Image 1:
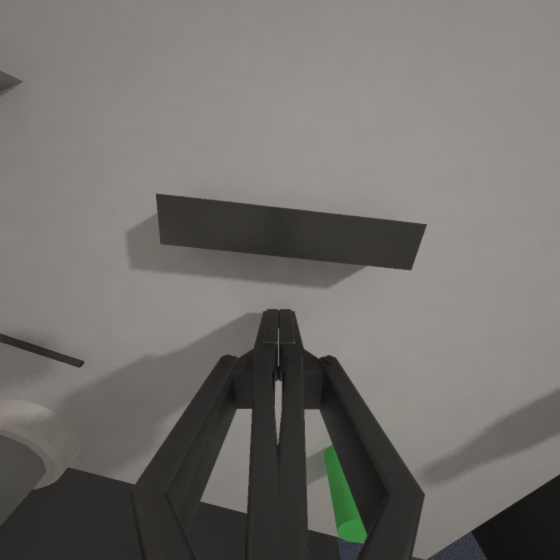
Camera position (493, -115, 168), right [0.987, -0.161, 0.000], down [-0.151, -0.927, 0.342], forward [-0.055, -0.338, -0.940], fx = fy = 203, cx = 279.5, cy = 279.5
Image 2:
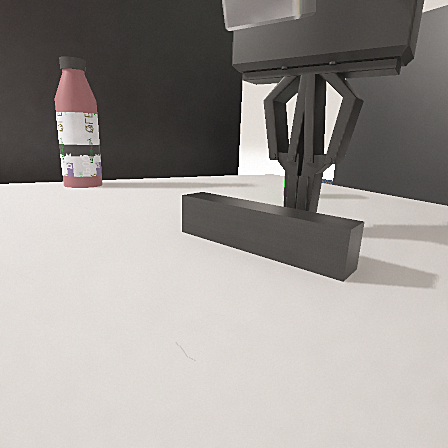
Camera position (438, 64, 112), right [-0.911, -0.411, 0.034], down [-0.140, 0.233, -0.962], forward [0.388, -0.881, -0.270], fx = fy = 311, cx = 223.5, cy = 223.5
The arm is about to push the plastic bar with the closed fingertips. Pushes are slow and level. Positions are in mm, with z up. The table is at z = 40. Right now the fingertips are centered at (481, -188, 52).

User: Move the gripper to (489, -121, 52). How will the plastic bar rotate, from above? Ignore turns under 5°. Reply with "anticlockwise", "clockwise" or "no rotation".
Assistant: clockwise
